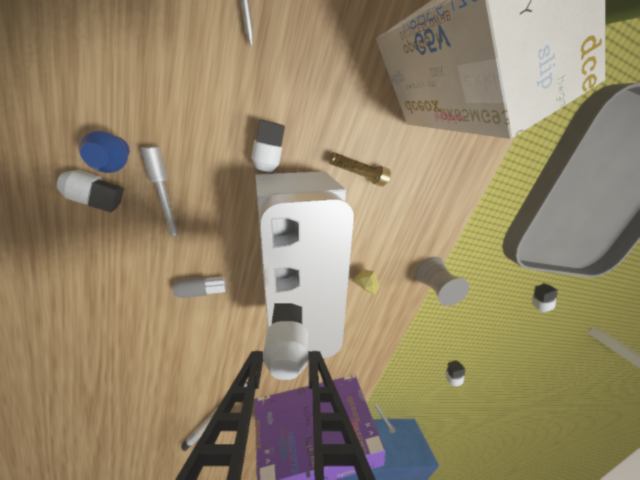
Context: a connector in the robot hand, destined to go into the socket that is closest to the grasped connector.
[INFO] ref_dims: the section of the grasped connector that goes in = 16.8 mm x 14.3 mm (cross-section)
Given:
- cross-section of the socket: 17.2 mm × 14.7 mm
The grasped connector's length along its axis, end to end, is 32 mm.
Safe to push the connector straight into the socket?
Not yet. Tilt the connector's rear end 10 deg right, pivoting on its leading end. Move the connector 3.4 mm right and 0.6 mm away from the camera. Then guide it straight in.
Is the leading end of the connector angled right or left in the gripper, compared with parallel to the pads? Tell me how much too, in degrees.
0 deg
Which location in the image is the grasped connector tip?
(288, 315)
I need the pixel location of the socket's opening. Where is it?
(287, 279)
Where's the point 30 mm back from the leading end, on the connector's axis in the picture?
(285, 365)
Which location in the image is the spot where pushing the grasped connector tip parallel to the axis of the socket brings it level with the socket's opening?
(282, 280)
